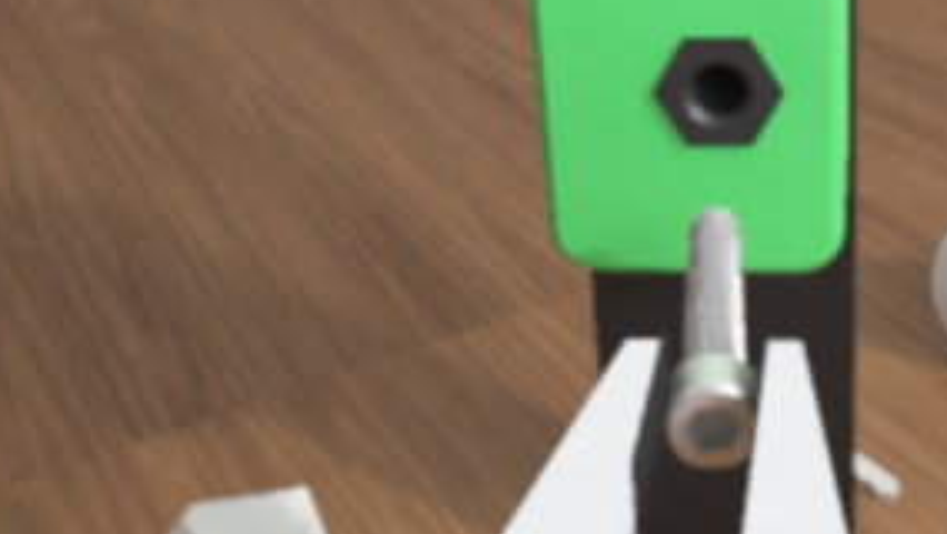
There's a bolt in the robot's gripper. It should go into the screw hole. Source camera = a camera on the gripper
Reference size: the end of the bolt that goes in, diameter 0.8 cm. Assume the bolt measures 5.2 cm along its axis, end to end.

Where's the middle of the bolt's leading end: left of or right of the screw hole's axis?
right
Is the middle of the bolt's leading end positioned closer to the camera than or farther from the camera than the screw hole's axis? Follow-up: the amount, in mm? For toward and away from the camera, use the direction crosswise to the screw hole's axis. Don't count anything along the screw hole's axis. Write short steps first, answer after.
Tip at [715, 230], screw hole at [718, 94]
Gap along the axis ≈ 12.5 mm
Pushed straight in, it lands at [722, 193]
Its miss has a component of 95.6 px farther from the camera
Scale that way ≈ 5.79 px/mm
Offset = 95.6 / 5.79 = 16.5 mm
=> farther, 16.5 mm
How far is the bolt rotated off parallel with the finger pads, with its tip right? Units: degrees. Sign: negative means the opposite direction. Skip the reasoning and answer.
-5
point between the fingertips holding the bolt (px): [717, 383]
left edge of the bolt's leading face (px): [690, 225]
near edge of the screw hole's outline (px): [723, 69]
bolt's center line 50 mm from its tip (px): [713, 421]
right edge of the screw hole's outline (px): [745, 100]
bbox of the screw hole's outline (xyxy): [690, 68, 746, 120]
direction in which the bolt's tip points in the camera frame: [-0.05, -0.40, 0.91]
